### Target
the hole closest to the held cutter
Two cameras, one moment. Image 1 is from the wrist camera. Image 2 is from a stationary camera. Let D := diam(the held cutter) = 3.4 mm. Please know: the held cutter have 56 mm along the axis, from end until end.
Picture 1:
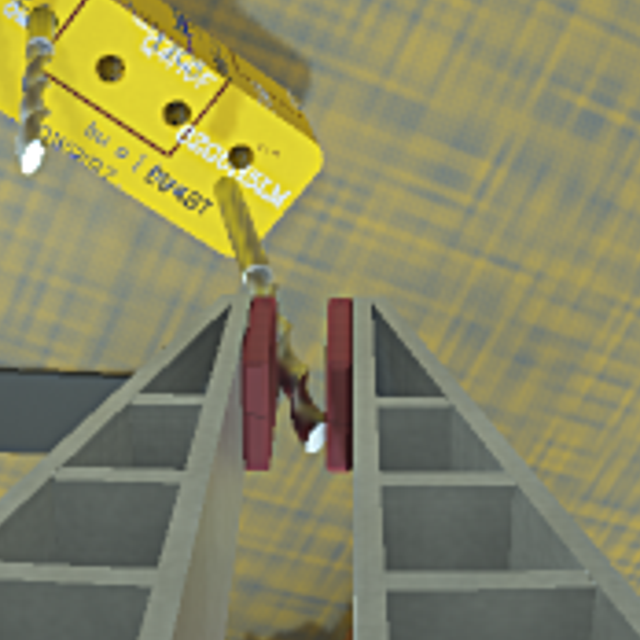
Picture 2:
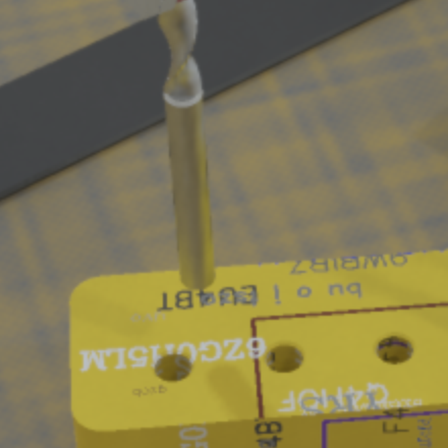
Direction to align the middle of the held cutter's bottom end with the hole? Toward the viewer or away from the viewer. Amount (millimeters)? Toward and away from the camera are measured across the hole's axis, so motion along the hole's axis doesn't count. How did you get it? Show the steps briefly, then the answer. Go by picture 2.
Picture 2: leading end at [198, 279], hole at [173, 365]
Picture 1: leading end at [225, 187], hole at [241, 158]
Let g be the gap along the axis, d the offset away from picture 2's camera, and s the offset to the right in picture 2
s ≈ 3.1 mm
In picture 2 it looks 8.0 mm out along the axis: 0.67 g + 0.74 d - 0.01 s = 8.0
In picture 1 it looks -2.9 mm across the axis (right is positive): -0.8 d - 0.6 s = -2.9
Solving: g = 10.6 mm, d = 1.3 mm
=> 1.3 mm toward
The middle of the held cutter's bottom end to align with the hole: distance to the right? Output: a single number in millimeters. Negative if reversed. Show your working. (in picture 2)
Leading end at [198, 279], hole at [173, 365]
Gap along the axis ≈ 10.4 mm
Pushed straight in, it lands at [203, 352]
Its miss has a component of 31.4 px to the right
Scale that way ≈ 10.24 px/mm
Offset = 31.4 / 10.24 = 3.1 mm
=> -3.1
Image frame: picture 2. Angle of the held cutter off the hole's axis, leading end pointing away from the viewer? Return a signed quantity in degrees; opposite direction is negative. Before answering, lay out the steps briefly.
If it were straight, the held cutter would be seen about 44° from end-on
It's seen about 42° from end-on
Its back end leans 44 - 42 = 2° toward the viewer, so its leading end points away from the viewer
=> +2
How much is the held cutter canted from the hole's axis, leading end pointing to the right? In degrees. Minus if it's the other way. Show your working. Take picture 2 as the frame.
Leading end at [198, 279]
30 mm back along its center line: [179, 50]
If it were straight, that would be at [180, 40]
The difference has a component of 1.3 px to the left
At about 11.52 px/mm, that's 1.3 / 11.52 = 0.1 mm
Its back end leans asin(0.1 / 30) = 0° that way
=> 0
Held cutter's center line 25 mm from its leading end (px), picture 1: [258, 278]
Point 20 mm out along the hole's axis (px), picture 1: [261, 226]
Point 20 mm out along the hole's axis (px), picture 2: [160, 220]
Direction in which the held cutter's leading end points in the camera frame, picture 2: [-0.01, 0.71, 0.71]
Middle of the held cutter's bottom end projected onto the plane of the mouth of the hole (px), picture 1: [217, 153]
